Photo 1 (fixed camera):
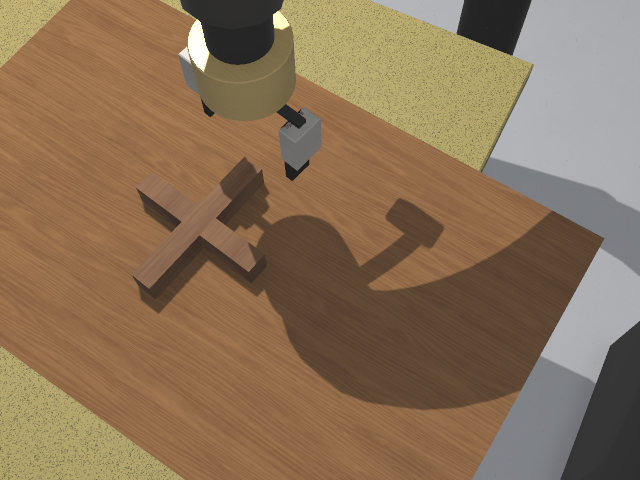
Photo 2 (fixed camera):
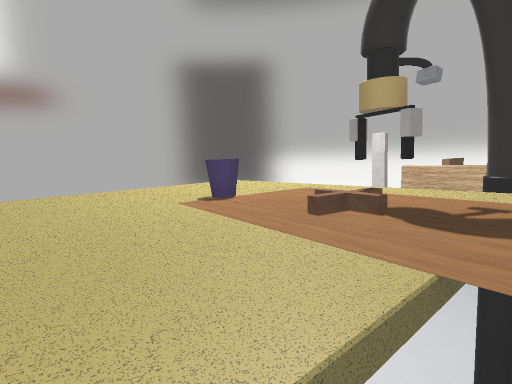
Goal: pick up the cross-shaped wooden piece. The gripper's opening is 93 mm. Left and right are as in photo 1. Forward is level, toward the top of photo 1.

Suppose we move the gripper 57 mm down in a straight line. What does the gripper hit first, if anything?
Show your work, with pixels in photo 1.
Path of the gripper's tip: (256, 139) to (261, 171)
Height above the table: 80 mm to 23 mm
Nothing is in the way.
Answer: Nothing
